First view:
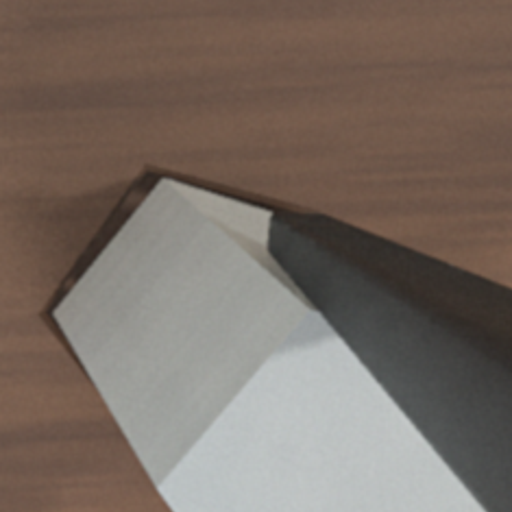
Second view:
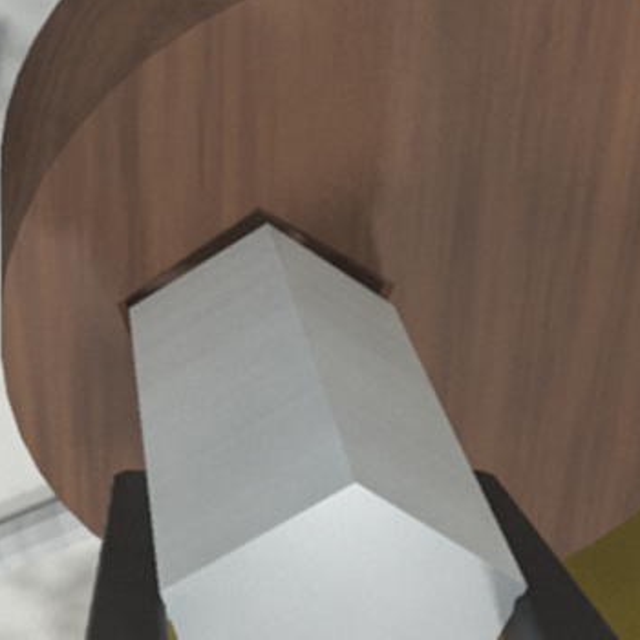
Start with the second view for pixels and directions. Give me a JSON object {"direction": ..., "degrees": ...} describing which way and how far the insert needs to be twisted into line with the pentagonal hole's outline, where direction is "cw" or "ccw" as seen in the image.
{"direction": "ccw", "degrees": 2.3}
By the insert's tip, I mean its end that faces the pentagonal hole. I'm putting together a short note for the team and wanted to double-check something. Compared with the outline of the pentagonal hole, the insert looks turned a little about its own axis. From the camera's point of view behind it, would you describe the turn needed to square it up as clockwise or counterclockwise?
Counterclockwise
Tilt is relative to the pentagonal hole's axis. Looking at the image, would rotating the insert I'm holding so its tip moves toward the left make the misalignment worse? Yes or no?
No
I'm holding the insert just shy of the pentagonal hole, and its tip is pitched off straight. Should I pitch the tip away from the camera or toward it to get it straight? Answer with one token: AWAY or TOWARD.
TOWARD
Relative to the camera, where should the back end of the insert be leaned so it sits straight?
Away from the camera
